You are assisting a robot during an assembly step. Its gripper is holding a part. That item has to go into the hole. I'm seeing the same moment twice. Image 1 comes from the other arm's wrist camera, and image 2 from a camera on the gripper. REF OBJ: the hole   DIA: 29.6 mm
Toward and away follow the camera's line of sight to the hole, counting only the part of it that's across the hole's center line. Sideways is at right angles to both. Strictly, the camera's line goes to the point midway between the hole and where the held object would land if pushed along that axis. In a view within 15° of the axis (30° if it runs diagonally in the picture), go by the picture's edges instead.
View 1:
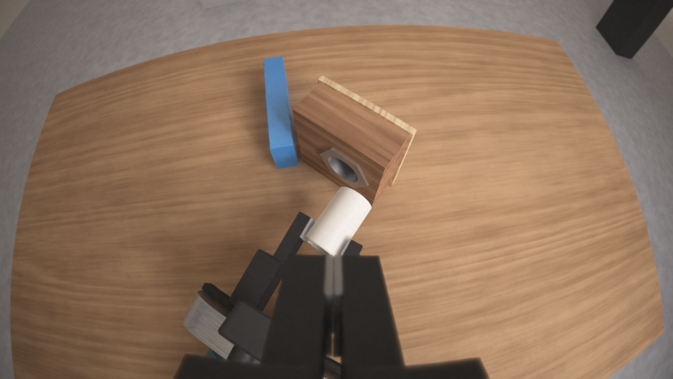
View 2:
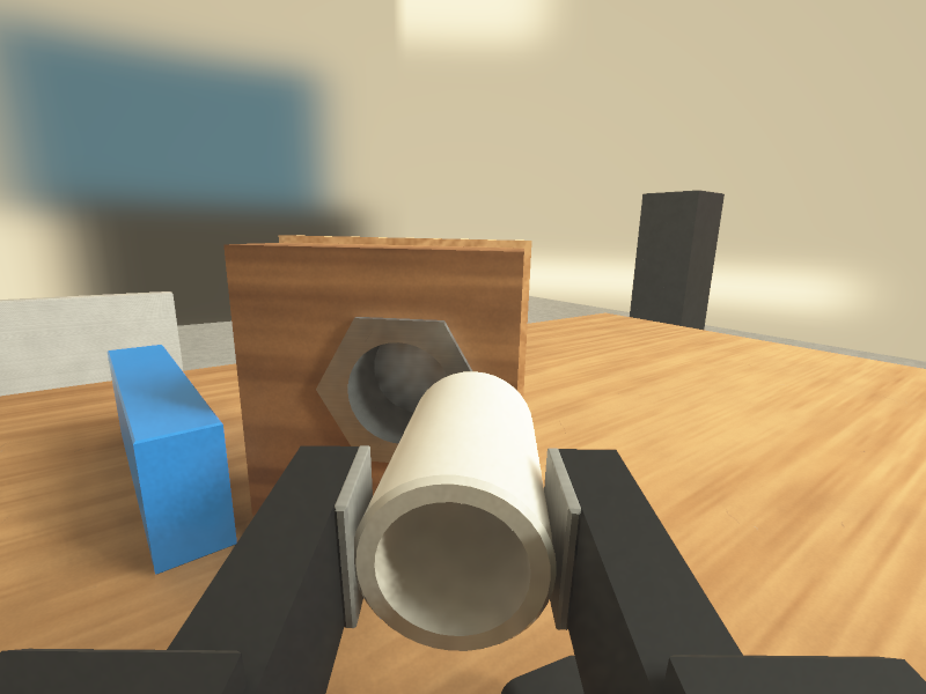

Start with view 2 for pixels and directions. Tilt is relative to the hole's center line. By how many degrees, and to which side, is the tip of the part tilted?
2° to the left
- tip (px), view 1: (355, 198)
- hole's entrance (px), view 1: (342, 169)
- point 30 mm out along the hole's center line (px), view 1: (319, 197)
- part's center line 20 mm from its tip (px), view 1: (341, 219)
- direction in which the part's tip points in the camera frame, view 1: [0.56, -0.77, 0.32]
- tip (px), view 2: (472, 429)
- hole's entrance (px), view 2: (399, 394)
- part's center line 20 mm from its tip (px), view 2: (466, 470)
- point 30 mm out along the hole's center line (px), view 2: (362, 442)
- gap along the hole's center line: 0.0131 m
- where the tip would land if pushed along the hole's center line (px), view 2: (477, 409)
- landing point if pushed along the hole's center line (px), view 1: (364, 186)
